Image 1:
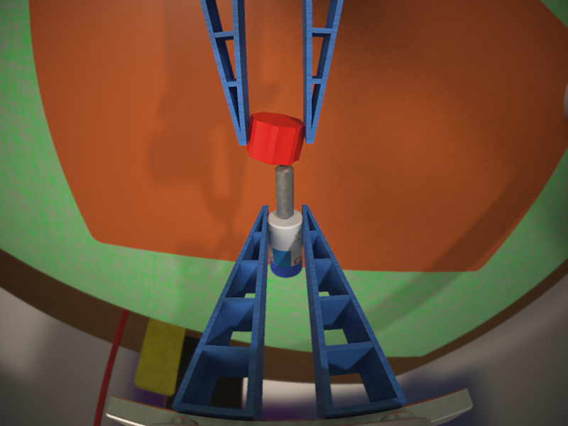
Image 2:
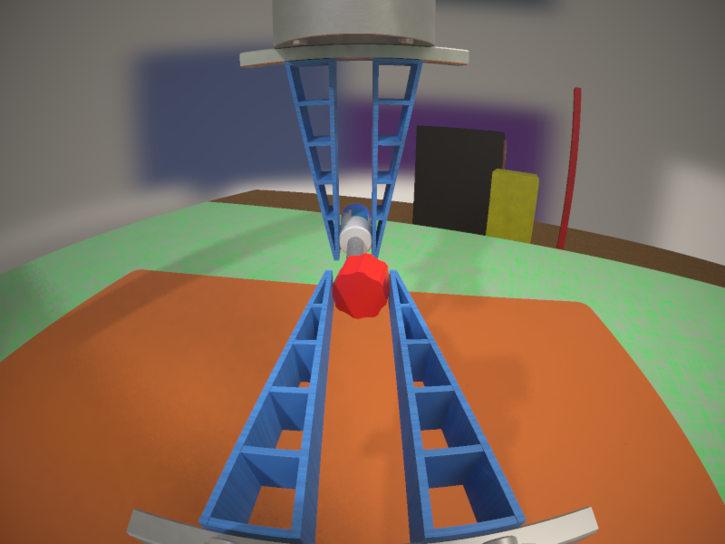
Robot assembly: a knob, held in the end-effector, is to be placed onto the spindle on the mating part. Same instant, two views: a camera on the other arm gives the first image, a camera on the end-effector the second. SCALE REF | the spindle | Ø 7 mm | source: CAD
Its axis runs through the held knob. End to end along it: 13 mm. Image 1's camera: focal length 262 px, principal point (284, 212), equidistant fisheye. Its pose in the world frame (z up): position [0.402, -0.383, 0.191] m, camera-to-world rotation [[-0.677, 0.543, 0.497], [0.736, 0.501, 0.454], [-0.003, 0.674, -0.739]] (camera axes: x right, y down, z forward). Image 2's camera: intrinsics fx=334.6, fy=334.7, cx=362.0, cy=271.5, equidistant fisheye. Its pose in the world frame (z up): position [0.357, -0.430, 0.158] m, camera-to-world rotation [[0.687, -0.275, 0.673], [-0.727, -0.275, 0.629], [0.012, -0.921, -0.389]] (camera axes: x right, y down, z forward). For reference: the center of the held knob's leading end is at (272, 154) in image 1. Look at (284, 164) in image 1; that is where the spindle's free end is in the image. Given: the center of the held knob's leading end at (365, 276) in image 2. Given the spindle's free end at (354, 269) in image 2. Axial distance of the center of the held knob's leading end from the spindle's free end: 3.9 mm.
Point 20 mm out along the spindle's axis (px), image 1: (282, 110)
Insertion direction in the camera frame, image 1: [0.02, 0.83, 0.55]
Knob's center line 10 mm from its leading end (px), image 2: (360, 291)
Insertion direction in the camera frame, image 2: [-0.01, -0.52, 0.85]
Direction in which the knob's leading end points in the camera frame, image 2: [0.20, -0.51, 0.84]
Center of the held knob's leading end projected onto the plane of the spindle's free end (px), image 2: (365, 270)
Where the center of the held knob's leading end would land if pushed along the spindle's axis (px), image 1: (272, 164)

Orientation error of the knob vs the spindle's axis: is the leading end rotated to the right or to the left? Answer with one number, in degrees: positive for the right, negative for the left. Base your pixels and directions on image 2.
12

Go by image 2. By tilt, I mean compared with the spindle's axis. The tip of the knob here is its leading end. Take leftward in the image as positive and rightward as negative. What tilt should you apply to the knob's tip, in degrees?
12°

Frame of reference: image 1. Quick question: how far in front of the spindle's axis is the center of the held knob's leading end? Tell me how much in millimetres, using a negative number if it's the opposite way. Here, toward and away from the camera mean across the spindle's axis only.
-1

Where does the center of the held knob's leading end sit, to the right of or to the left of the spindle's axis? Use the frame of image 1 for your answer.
Left

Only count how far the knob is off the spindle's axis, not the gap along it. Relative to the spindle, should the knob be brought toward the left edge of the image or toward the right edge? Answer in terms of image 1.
It should be brought toward the right edge.
